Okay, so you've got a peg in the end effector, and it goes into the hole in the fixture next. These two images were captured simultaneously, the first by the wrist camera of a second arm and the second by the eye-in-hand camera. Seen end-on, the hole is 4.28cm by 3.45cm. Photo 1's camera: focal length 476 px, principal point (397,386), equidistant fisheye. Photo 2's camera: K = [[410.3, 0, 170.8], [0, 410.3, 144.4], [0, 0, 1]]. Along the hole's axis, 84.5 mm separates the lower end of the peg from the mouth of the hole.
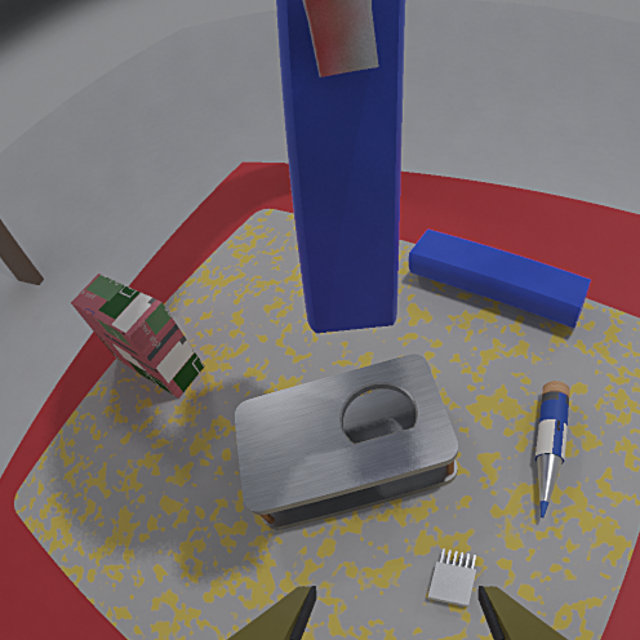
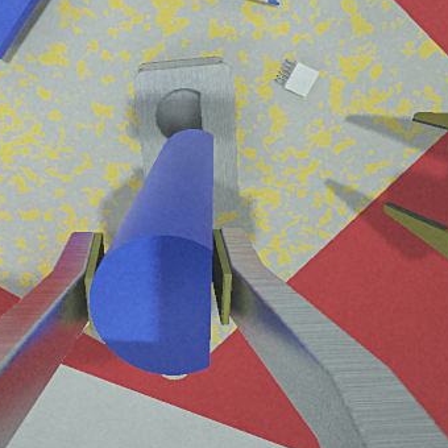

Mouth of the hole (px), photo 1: (378,414)
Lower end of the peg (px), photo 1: (351,313)
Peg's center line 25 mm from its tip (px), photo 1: (349,262)
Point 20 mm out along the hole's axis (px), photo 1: (373,396)
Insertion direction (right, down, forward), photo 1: [0.10, 0.54, 0.83]
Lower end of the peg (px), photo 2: (193,162)
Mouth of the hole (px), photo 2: (184,117)
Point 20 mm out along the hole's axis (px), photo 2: (186,125)
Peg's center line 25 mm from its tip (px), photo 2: (190,176)
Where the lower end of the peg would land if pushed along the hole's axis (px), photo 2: (182,117)
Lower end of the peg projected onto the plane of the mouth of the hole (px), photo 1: (377,413)

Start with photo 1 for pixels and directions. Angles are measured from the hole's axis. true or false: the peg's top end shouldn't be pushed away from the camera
true

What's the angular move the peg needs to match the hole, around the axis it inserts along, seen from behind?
5 degrees counterclockwise

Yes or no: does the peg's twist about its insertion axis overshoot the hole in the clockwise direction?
Yes

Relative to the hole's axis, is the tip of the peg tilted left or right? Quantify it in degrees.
9 deg left

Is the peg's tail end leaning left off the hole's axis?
No

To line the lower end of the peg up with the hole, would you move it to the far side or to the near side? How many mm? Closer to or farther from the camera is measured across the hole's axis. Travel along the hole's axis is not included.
1.1 mm to the near side

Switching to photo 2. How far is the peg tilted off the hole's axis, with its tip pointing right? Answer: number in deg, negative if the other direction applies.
6

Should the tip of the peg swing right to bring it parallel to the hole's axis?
No
